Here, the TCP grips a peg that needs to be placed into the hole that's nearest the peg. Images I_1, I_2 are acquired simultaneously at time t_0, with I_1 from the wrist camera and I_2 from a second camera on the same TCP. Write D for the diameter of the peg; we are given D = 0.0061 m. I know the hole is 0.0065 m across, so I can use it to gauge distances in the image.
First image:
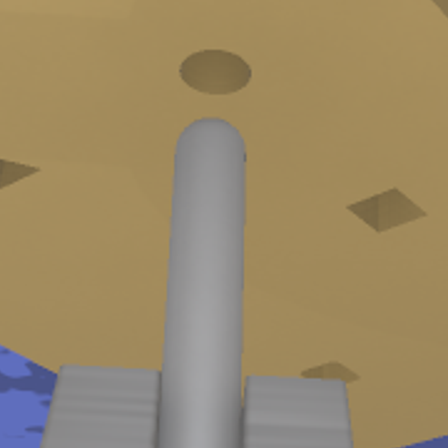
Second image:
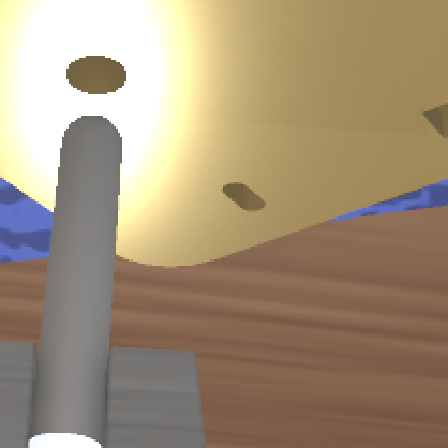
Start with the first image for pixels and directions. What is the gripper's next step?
It's lined up and straight, so push it straight in.
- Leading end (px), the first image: [211, 125]
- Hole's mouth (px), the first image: [215, 72]
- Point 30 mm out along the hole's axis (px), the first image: [194, 375]
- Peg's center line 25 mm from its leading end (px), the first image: [201, 386]
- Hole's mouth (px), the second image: [96, 75]
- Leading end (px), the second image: [94, 120]
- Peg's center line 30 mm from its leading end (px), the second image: [68, 402]
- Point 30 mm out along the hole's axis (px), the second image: [80, 338]
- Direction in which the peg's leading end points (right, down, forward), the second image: [0.05, -0.80, 0.59]
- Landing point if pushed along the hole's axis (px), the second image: [96, 75]
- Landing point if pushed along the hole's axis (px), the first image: [215, 72]
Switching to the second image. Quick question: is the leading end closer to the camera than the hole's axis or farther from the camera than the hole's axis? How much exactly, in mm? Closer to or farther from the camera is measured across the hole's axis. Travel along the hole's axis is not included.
0.0 mm
